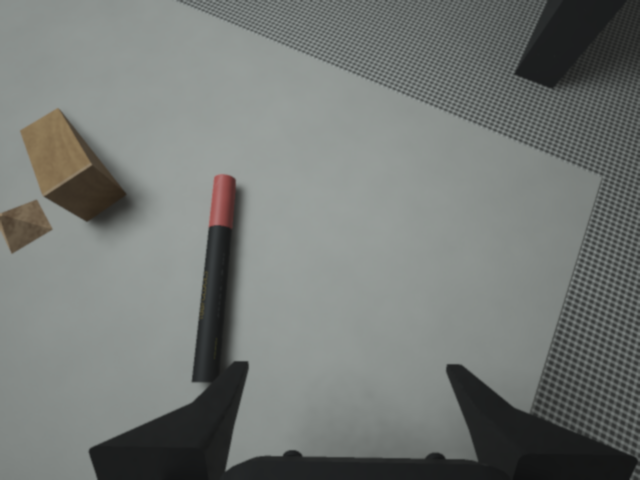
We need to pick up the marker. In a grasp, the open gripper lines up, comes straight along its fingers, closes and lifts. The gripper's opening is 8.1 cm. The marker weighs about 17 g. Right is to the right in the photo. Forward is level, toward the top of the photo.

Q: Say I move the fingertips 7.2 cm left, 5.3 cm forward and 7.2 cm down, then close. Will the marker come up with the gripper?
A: Yes.

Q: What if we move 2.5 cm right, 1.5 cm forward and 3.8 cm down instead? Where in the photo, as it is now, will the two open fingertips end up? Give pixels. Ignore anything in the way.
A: (312, 333) and (465, 335)

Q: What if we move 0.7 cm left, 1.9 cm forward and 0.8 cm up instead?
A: (231, 314) and (429, 317)
